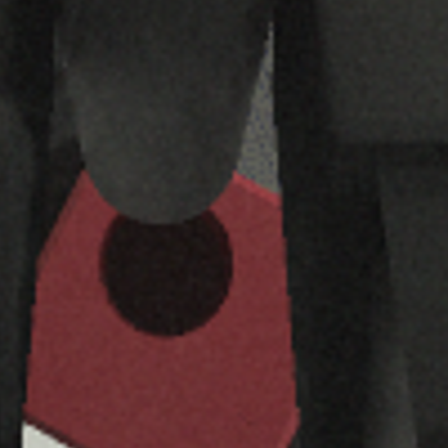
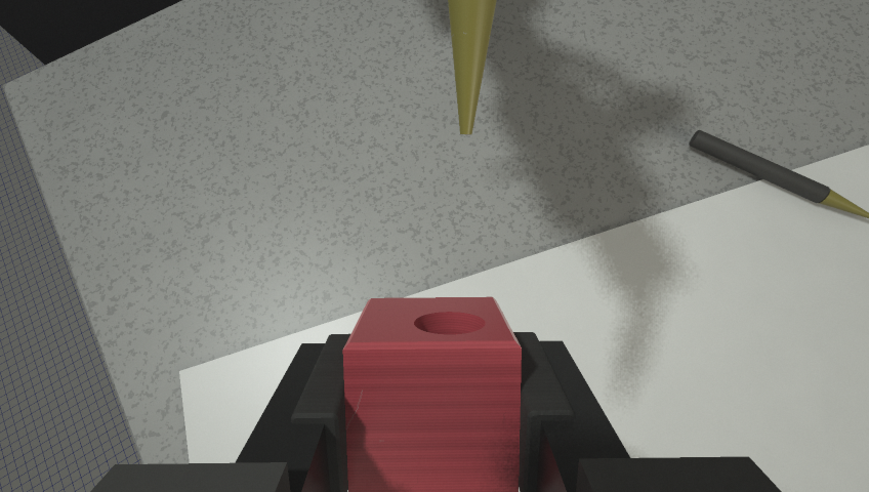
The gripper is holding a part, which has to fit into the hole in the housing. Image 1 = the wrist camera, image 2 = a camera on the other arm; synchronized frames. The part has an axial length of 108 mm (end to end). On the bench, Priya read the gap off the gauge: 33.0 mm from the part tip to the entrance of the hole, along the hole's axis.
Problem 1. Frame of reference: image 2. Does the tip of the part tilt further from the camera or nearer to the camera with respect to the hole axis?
further
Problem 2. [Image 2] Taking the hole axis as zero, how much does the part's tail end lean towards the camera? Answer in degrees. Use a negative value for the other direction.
4
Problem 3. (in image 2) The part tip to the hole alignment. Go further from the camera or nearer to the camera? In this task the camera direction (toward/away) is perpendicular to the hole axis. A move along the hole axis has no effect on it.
further
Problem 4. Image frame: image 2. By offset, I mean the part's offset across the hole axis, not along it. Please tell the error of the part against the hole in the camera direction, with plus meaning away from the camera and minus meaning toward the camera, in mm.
-3.5 mm
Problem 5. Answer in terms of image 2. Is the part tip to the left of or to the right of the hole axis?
right
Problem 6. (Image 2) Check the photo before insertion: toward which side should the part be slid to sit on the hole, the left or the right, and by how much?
The left, 2.8 mm
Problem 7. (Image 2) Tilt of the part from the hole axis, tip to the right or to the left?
left
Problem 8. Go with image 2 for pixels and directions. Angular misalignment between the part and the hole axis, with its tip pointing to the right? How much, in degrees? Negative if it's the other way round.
-2
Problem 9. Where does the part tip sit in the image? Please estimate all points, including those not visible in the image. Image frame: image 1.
(160, 197)
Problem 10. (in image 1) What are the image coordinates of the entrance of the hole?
(165, 263)
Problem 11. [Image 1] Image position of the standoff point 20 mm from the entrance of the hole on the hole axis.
(166, 259)
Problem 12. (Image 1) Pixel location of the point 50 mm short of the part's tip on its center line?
(162, 82)
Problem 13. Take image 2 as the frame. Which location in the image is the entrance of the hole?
(449, 322)
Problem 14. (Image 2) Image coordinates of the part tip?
(466, 134)
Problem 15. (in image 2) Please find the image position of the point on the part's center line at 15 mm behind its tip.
(470, 35)
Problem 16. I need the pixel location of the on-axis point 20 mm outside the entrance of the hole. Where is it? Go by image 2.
(449, 212)
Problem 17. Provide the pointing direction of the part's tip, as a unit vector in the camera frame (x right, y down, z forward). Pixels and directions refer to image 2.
[-0.03, 0.97, 0.22]
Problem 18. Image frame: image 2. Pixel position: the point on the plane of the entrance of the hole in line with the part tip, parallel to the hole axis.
(465, 328)
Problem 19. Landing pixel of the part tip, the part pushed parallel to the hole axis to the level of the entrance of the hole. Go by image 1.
(159, 213)
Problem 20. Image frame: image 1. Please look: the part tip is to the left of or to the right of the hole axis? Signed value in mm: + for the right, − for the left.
-0.7
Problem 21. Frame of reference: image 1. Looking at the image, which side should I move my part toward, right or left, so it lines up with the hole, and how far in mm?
Right, 0.7 mm
